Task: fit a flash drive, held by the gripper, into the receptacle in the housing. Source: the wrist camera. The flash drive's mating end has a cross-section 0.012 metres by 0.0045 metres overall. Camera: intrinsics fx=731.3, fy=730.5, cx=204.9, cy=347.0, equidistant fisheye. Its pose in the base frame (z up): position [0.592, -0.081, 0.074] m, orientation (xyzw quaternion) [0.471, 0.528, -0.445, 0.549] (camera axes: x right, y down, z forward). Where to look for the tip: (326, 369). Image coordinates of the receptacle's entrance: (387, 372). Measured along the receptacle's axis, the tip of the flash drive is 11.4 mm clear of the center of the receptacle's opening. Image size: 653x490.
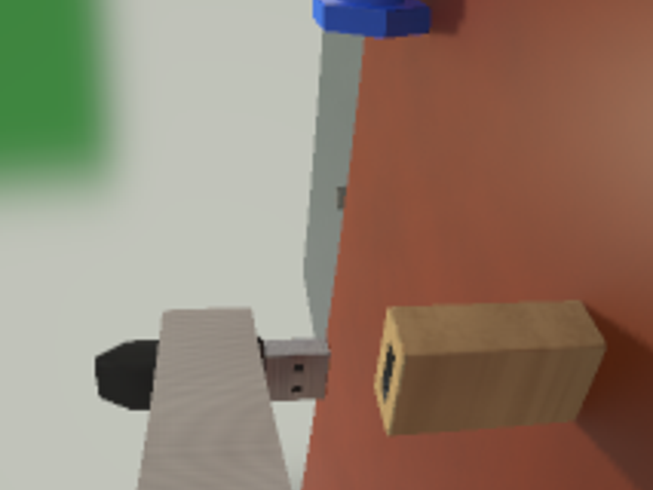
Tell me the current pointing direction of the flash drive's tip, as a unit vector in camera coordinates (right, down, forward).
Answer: [1.00, -0.04, 0.00]
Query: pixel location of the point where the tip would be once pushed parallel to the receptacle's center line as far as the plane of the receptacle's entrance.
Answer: (385, 366)
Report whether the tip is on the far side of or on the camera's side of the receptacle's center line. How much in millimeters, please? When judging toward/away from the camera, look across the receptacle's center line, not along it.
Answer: Can't tell exactly from this view: probably between 5 mm to the camera's side and 6 mm to the far side. A closer look or another angle would help.
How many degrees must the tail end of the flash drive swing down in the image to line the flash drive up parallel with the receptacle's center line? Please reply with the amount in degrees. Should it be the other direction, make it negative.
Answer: 1
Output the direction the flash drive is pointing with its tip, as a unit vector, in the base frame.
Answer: [0.01, 0.01, -1.00]
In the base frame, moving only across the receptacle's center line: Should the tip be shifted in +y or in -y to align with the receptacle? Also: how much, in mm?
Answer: 2 mm +y
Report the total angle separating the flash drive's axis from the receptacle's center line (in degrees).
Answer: 1
